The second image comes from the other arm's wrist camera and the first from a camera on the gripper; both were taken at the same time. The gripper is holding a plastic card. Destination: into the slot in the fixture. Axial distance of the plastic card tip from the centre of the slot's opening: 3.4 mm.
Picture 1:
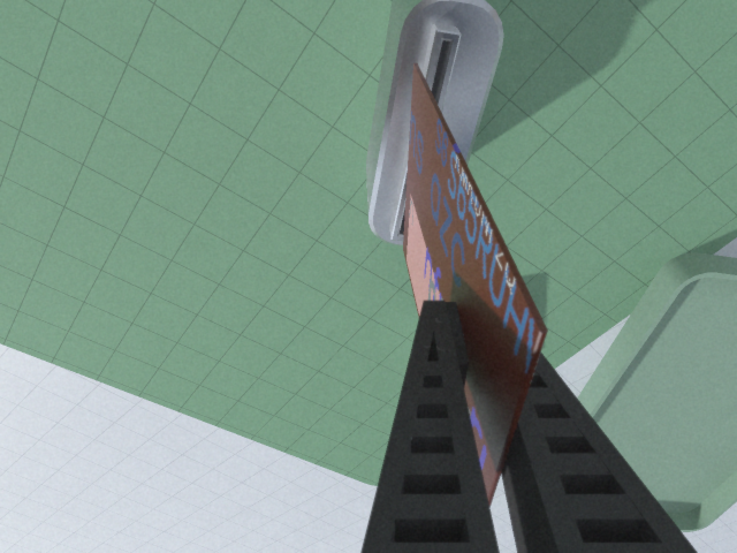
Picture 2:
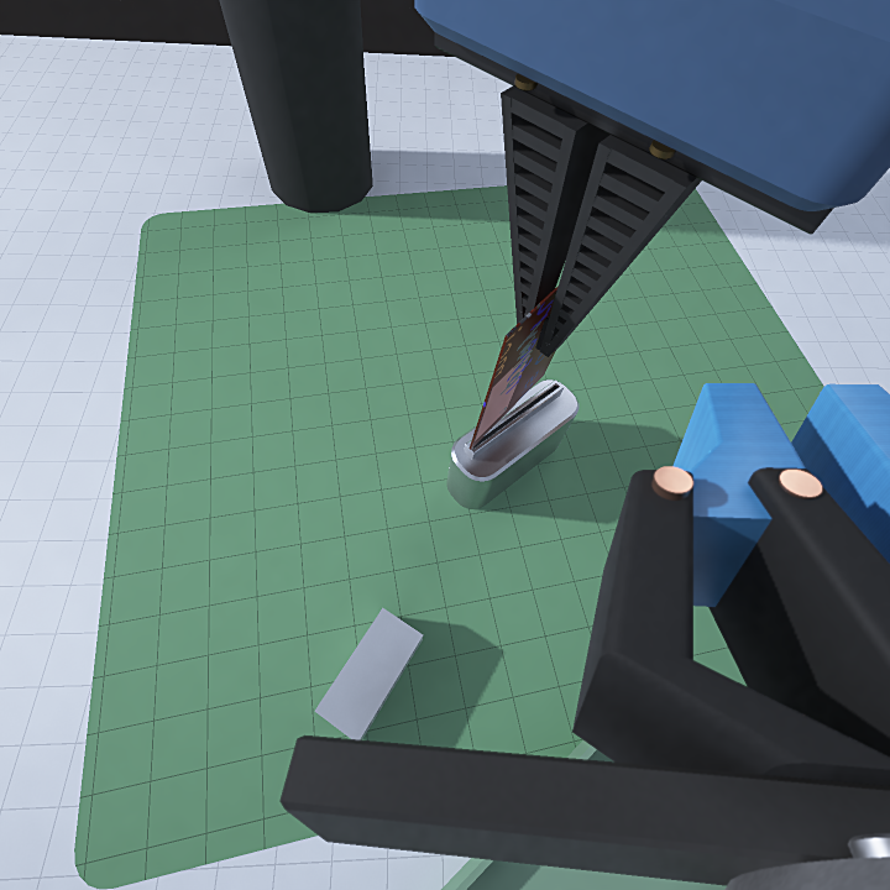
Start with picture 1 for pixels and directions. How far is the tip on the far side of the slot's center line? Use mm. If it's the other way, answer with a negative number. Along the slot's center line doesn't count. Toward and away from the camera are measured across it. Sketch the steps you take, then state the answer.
Picture 1: tip at (409, 167), slot at (421, 150)
Picture 2: tip at (507, 410), slot at (516, 414)
Let g be the gap along the axis, d the offset away from picture 1's camera, and s the offset to the right in picture 1
s ≈ -4.3 mm
In picture 1 it looks 3.4 mm out along the axis: 0.42 g + 0.91 d + 0.03 s = 3.4
In picture 2 it looks 0.3 mm out along the axis: 0.54 g - 0.84 d - 0.1 s = 0.3
Solving: g = 3.4 mm, d = 2.3 mm
So: 2.3

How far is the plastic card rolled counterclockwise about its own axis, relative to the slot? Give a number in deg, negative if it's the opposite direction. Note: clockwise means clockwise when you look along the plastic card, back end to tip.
9

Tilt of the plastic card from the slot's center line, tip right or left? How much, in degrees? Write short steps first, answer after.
Tip at (409, 167)
50 mm back along its center line: (447, 293)
If it were straight, that would be at (431, 285)
The difference has a component of 14.1 px right
At about 5.3 px/mm, that's 14.1 / 5.3 = 2.7 mm
Its back end leans asin(2.7 / 50) = 3° that way, so its tip points left
So: Left, 3°

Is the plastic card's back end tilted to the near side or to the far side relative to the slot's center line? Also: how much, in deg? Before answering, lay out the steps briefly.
Tip at (409, 167)
50 mm back along its center line: (447, 293)
If it were straight, that would be at (431, 285)
The difference has a component of 11.6 px to the far side
At about 4.02 px/mm, that's 11.6 / 4.02 = 2.9 mm
Its back end leans asin(2.9 / 50) = 3° that way, so its tip points to the near side
So: Far side, 3°
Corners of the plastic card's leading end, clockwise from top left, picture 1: (413, 68), (416, 68), (406, 244), (403, 245)
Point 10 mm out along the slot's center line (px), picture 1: (425, 166)
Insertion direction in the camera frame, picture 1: [-0.02, -0.61, 0.79]
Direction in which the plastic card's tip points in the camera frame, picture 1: [-0.09, -0.64, 0.76]
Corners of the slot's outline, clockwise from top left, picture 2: (472, 444), (555, 384), (557, 387), (475, 447)
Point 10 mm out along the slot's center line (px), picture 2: (520, 403)
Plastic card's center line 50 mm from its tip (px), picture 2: (533, 350)
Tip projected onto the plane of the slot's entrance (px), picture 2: (506, 414)
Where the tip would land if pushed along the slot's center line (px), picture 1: (408, 161)
